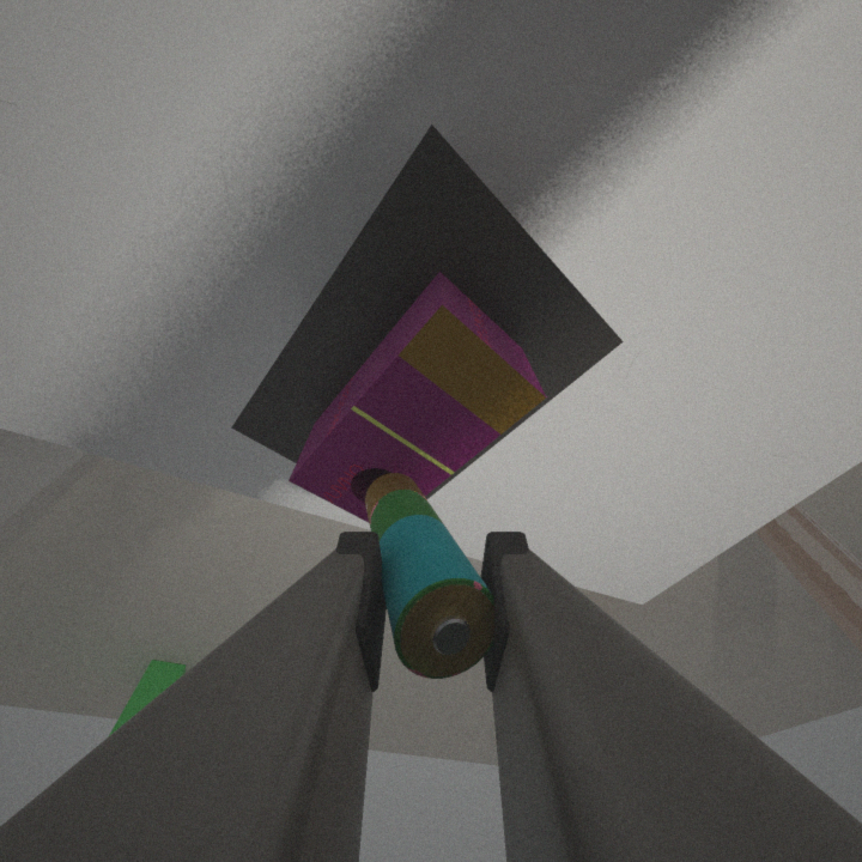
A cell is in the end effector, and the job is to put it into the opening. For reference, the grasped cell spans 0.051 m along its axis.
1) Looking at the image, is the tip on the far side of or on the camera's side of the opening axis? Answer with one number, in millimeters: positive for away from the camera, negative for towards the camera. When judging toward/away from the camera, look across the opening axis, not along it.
-3
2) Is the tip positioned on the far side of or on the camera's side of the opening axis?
Camera's side
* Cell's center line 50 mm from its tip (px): (449, 631)
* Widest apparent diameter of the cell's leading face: 55 px
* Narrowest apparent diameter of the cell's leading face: 51 px
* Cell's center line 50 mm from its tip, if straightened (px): (363, 748)
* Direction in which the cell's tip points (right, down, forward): [-0.25, -0.16, 0.96]
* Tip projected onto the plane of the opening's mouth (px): (394, 481)
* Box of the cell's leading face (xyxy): [365, 472, 419, 524]
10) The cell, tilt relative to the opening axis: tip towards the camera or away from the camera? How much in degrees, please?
Away, 29 degrees
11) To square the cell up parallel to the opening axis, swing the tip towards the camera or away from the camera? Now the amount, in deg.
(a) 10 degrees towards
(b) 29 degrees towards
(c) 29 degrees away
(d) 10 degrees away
b
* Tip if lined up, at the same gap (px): (374, 505)
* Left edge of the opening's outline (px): (350, 484)
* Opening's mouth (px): (377, 487)
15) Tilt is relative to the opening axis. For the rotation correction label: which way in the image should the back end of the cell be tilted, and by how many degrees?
Left, 10°
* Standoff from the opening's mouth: 7 mm
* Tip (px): (392, 498)
